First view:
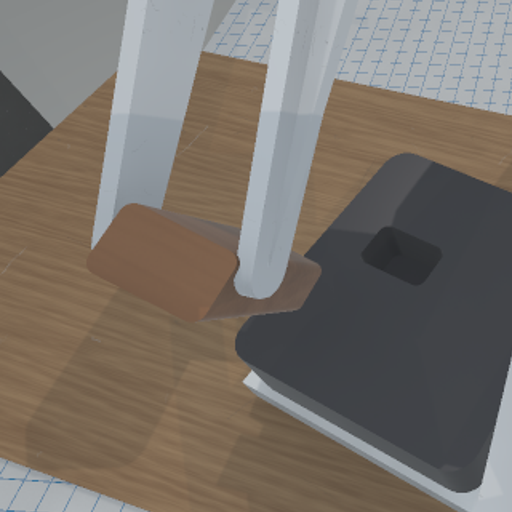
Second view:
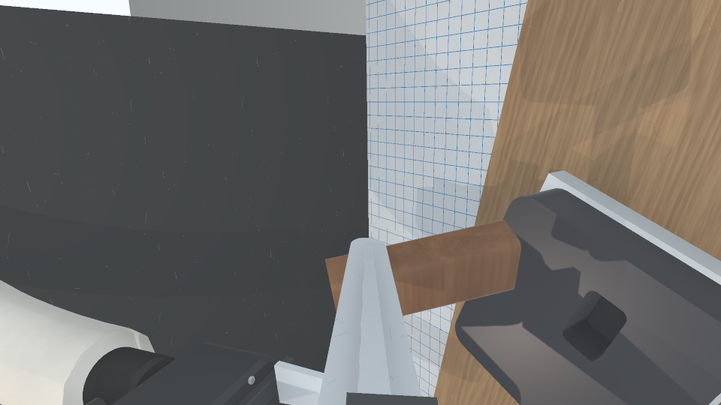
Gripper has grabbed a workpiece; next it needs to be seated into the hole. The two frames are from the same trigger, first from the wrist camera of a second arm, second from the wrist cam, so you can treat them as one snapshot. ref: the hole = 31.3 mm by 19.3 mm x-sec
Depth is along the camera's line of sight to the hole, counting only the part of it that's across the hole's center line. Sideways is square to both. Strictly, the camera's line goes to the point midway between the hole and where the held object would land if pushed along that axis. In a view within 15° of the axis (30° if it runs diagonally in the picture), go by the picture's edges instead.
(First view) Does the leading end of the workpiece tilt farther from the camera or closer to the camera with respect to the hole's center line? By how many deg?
28° farther
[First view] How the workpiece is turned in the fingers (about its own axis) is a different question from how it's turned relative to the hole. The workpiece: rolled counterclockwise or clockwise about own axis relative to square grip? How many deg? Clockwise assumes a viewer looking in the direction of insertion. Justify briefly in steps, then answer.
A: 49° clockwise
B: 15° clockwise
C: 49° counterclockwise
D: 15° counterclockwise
Across its leading end, its midline runs from [258, 294] to [287, 248]
Square in the fingers, that would run from [265, 296] to [280, 245]
So it's rolled about 15° clockwise
Answer: B
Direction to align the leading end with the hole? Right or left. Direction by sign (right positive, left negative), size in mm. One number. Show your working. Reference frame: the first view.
Leading end at [273, 270], hole at [401, 254]
Gap along the axis ≈ 29.1 mm
Pushed straight in, it lands at [300, 308]
Its miss has a component of 114.8 px left
Scale that way ≈ 2.68 px/mm
Offset = 114.8 / 2.68 = 42.8 mm
Answer: 42.8
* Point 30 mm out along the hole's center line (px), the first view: [385, 212]
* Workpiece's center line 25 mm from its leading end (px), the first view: [247, 268]
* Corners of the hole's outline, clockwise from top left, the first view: [385, 223], [446, 250], [419, 288], [356, 258]
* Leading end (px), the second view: [508, 254]
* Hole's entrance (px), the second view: [592, 326]
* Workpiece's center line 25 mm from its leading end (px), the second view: [454, 267]
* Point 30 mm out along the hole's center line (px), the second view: [555, 348]
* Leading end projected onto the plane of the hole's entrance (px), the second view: [545, 241]
